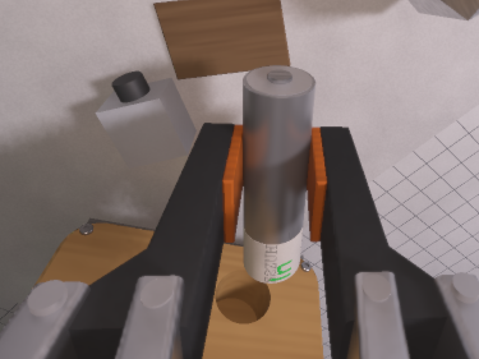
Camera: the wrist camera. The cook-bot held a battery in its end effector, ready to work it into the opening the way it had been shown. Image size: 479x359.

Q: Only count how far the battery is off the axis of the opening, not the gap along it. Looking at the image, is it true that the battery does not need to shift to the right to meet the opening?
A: Yes
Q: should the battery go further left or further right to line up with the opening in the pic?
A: further left
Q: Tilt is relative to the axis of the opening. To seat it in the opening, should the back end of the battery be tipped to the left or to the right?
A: right
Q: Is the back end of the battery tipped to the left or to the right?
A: left
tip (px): [272, 258]
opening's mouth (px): [243, 295]
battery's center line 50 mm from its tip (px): [277, 129]
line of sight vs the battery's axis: 39.1 degrees
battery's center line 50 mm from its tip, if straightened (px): [325, 138]
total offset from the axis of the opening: 3.8 mm
